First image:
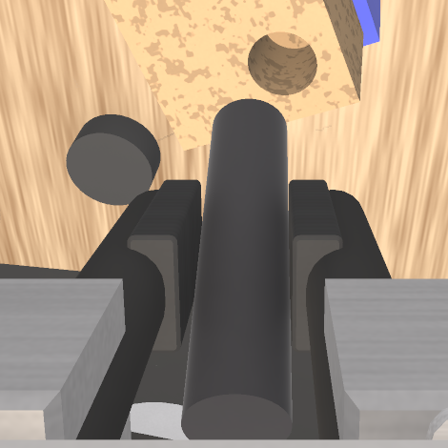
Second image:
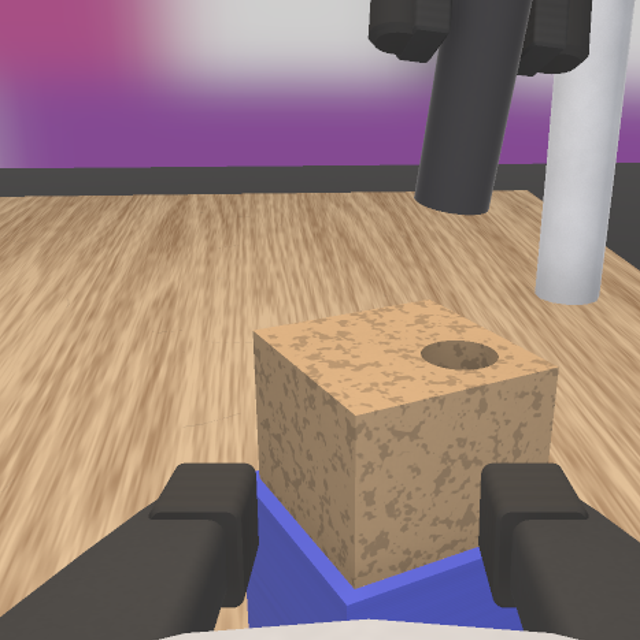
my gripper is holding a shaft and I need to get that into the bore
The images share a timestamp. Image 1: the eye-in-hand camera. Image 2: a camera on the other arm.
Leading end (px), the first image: (249, 129)
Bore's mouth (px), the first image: (282, 64)
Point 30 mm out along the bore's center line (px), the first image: (265, 134)
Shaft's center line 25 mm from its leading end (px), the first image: (245, 217)
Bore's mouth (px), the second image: (459, 354)
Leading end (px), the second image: (451, 202)
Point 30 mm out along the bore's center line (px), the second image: (468, 209)
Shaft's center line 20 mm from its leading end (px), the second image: (471, 95)
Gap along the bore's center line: 3.10 cm
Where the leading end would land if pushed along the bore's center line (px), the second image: (443, 352)
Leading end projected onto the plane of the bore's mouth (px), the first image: (269, 57)
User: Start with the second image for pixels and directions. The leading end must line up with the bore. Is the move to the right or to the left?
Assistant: Right
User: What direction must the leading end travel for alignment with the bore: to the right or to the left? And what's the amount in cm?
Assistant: 0.33 cm right
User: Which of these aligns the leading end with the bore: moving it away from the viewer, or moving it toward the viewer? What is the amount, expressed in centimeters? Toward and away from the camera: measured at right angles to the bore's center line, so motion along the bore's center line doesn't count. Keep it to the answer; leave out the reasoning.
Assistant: 0.07 cm toward
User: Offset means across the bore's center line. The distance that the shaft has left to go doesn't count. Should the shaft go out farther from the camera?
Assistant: No
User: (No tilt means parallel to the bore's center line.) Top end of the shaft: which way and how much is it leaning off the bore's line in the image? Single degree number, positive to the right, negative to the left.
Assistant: 8°
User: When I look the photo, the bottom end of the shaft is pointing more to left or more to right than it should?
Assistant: left
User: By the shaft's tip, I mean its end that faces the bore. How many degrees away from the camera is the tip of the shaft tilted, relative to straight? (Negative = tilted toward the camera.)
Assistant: 3°
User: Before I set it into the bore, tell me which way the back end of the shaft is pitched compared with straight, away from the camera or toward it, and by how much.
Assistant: Toward the camera by 3°
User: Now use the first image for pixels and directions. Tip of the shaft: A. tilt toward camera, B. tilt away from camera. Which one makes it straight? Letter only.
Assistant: B
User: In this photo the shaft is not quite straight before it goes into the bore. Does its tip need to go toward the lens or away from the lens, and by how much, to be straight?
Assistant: Away from the lens, 3°
